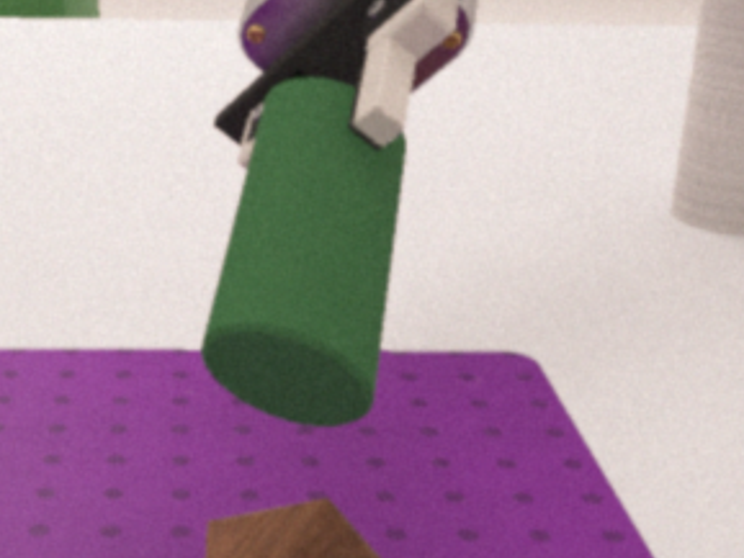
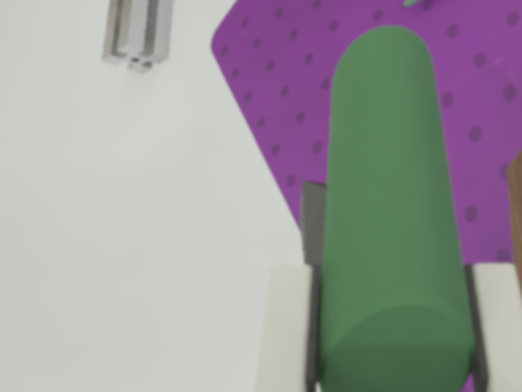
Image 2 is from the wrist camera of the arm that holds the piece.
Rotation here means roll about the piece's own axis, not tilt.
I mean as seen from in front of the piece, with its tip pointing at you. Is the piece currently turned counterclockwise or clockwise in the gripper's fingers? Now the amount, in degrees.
11.1° counterclockwise

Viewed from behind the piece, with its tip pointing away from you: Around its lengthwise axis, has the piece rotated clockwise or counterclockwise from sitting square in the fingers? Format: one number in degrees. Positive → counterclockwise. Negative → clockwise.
-11.1

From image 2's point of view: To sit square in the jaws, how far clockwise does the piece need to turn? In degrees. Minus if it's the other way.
-11.1

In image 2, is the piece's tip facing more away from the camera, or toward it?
away

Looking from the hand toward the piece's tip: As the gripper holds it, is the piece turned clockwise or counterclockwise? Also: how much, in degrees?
11.1° clockwise
